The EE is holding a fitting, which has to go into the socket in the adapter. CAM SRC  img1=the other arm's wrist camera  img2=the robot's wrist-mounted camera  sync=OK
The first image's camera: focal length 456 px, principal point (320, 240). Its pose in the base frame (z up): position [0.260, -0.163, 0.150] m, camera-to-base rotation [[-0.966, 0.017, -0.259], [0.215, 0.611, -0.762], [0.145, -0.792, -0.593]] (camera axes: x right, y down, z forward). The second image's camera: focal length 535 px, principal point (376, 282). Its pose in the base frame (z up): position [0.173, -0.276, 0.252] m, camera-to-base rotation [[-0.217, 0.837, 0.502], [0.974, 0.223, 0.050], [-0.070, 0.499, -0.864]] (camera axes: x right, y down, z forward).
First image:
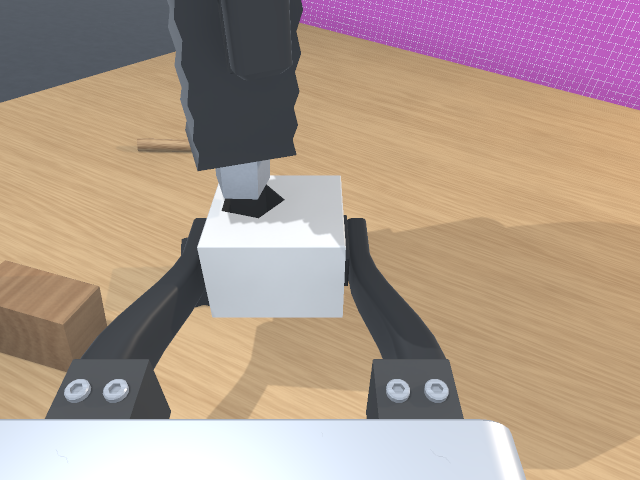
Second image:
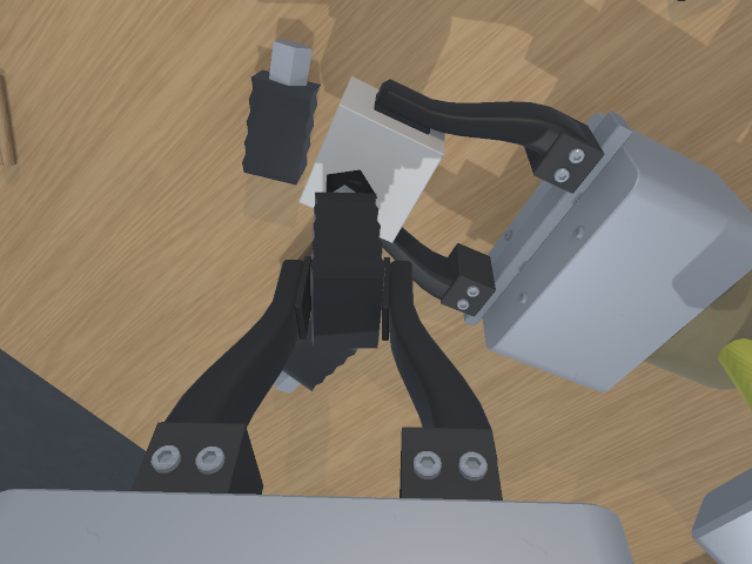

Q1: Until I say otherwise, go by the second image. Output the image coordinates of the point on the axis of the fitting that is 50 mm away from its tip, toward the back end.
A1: (346, 296)

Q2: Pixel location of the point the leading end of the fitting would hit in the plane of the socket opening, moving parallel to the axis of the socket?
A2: (346, 197)

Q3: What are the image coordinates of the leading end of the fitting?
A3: (344, 205)

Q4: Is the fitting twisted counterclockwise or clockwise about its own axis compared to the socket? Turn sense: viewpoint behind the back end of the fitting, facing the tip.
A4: counterclockwise

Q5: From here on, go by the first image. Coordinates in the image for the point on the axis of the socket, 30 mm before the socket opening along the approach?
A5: (241, 106)

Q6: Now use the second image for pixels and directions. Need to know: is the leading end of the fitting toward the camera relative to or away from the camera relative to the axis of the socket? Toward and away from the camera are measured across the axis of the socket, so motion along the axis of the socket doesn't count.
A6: away

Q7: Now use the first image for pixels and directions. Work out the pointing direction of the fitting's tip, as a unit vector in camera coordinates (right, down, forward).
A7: [-0.07, 0.68, 0.73]

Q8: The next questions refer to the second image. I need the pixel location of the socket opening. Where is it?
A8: (349, 193)

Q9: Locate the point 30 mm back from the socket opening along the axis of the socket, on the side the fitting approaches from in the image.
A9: (335, 240)

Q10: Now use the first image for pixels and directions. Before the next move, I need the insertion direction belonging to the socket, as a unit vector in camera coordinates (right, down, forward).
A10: [0.00, 0.78, 0.62]

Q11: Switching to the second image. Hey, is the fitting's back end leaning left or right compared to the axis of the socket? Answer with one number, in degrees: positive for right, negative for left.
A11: 9

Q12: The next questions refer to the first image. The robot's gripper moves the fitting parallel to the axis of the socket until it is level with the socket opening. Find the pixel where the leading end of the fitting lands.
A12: (244, 199)

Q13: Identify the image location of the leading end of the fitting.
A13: (242, 184)

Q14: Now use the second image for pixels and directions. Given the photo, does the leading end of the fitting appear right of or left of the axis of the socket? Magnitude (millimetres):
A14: 0 mm

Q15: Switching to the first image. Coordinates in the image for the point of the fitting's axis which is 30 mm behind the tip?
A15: (236, 93)

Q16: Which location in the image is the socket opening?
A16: (251, 199)

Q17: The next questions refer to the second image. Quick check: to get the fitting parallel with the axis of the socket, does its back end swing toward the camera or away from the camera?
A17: away
